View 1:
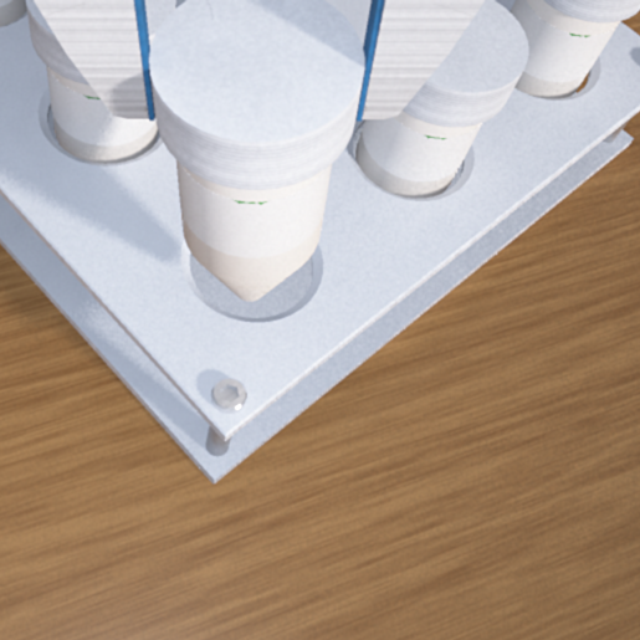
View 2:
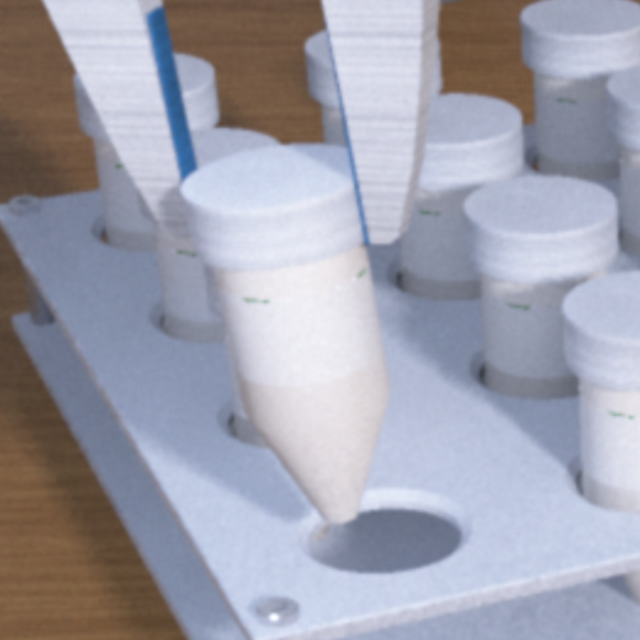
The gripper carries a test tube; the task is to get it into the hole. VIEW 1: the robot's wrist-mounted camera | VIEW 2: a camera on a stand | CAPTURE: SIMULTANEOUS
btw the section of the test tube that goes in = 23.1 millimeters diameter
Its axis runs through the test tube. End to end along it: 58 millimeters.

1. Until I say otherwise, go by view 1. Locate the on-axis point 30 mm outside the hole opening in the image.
(273, 165)

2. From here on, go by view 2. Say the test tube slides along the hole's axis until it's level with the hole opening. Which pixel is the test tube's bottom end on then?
(344, 563)

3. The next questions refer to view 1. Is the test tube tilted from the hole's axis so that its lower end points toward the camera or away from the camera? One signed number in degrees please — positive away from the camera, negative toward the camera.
1

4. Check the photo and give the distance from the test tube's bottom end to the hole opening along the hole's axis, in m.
0.0090 m

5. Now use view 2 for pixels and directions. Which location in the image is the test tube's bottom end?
(340, 515)

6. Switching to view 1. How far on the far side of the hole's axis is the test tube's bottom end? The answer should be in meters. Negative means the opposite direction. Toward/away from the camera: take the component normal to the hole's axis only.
-0.0124

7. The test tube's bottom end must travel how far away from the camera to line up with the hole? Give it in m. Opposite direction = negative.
0.0124

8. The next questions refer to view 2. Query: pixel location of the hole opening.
(384, 529)

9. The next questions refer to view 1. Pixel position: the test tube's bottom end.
(249, 288)

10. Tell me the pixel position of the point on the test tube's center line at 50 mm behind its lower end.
(255, 99)

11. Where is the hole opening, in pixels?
(252, 259)

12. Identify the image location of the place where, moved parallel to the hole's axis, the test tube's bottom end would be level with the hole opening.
(244, 311)

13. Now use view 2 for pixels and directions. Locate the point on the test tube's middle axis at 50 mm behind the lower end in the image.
(283, 222)
